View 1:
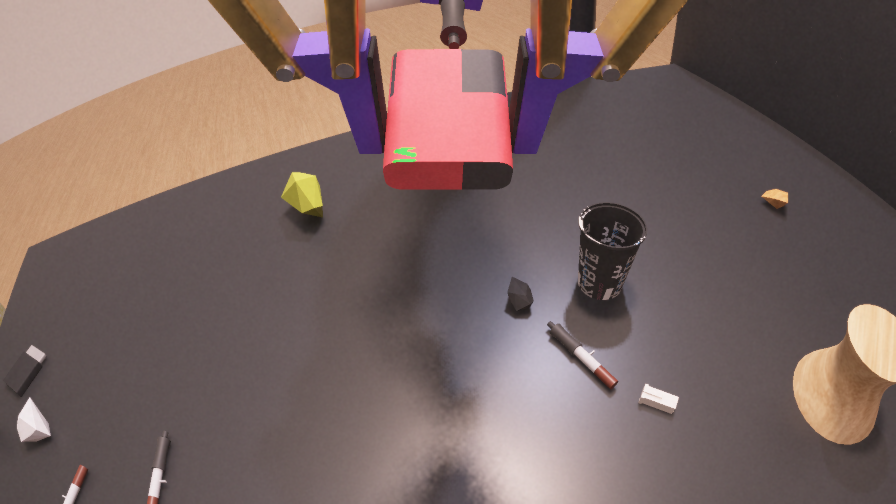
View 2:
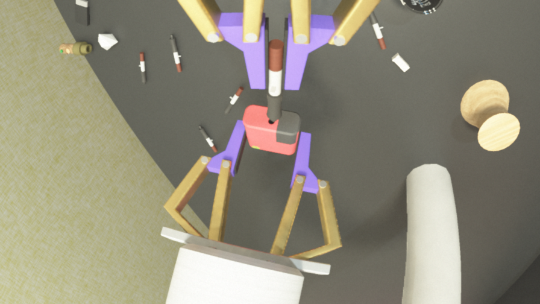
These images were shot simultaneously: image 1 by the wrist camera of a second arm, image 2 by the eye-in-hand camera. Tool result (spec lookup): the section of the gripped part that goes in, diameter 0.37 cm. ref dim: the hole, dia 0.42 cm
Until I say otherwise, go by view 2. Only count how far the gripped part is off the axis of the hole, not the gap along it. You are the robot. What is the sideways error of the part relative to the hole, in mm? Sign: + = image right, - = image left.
+2 mm

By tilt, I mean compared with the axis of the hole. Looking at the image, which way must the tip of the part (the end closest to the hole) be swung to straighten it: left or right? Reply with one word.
right

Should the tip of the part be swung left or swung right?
It should be swung right.

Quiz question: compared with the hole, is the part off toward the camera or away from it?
Toward it

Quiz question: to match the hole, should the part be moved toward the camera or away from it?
Away from it

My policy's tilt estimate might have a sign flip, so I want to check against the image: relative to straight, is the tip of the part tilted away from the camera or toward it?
The tip is tilted toward the camera.
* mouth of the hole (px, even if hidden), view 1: [448, 60]
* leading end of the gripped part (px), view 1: [453, 46]
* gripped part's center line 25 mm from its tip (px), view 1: [452, 8]
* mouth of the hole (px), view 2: [271, 121]
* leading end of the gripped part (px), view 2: [274, 119]
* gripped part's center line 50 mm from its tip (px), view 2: [275, 59]
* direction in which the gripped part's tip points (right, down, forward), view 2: [0.00, 0.45, 0.89]
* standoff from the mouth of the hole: 6 mm
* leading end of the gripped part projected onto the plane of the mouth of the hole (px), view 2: [274, 123]
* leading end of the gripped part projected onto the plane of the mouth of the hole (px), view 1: [454, 58]
